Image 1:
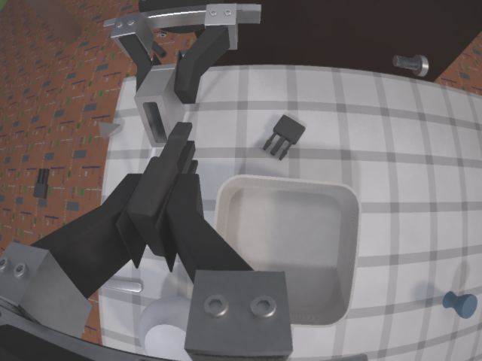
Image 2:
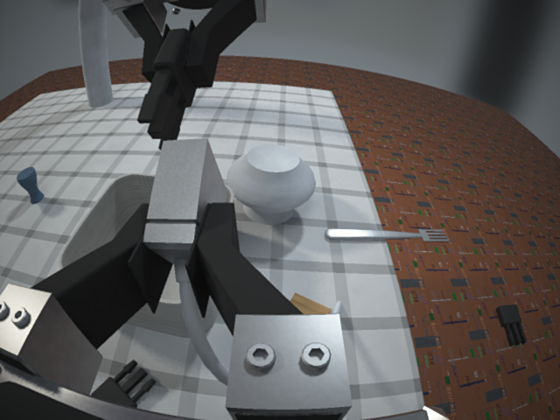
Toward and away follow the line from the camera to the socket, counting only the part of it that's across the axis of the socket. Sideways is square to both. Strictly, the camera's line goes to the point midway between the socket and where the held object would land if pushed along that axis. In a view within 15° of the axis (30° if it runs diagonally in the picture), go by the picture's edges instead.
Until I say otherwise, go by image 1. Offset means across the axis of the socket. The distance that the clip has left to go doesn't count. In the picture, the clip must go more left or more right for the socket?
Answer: More left
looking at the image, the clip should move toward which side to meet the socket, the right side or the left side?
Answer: the left side
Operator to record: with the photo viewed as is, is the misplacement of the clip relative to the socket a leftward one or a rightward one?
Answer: Rightward
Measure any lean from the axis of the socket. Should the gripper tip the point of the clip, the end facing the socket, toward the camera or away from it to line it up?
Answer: Toward the camera
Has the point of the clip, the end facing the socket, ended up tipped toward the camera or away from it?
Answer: Away from it
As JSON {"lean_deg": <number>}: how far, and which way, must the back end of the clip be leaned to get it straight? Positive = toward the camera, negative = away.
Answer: {"lean_deg": -3}
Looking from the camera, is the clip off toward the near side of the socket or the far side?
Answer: Near side
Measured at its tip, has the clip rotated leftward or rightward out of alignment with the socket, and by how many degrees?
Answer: Rightward, 7°
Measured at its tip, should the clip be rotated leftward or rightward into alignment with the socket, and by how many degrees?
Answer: Leftward, 7°
